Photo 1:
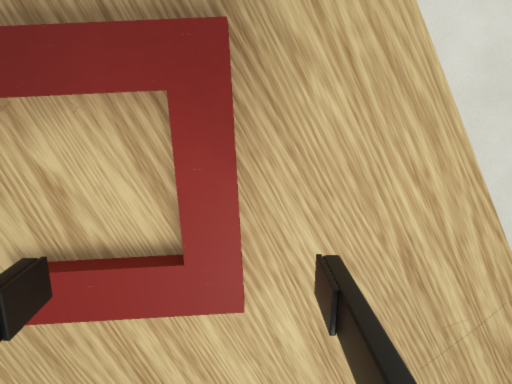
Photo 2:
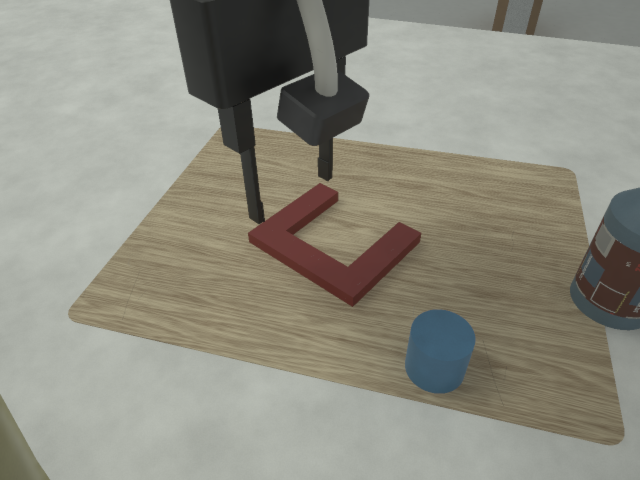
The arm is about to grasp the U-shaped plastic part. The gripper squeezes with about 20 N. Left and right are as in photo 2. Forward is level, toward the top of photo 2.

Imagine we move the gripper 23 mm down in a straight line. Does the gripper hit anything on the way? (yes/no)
no
